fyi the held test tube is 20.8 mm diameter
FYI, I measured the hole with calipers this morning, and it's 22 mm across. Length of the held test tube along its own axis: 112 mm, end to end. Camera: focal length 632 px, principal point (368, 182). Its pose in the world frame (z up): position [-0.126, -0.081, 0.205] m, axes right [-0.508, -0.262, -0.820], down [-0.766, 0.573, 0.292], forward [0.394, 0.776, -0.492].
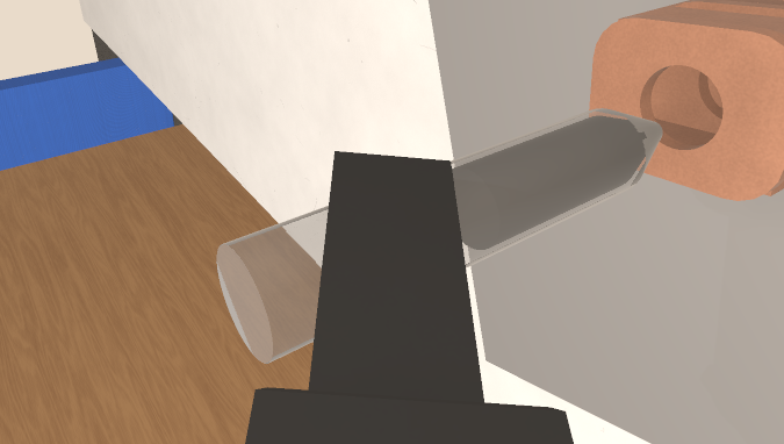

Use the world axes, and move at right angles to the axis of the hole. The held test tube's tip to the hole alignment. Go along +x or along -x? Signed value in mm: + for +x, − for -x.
1.4

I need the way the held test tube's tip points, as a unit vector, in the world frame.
[0.00, 0.00, -1.00]

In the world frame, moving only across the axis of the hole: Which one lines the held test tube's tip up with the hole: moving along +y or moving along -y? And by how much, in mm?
4.3 mm -y

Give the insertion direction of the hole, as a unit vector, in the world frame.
[0.00, 0.00, -1.00]

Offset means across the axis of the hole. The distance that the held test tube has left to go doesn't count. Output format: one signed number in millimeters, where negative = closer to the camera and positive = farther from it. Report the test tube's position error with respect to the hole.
3.5
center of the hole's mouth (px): (679, 108)
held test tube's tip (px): (653, 131)
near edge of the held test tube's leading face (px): (661, 127)
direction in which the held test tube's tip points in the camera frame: [0.82, -0.29, 0.49]
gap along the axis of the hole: 8.3 mm
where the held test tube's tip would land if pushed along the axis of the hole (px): (672, 123)
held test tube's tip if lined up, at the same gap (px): (659, 116)
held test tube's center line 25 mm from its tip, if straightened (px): (588, 158)
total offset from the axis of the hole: 4.5 mm
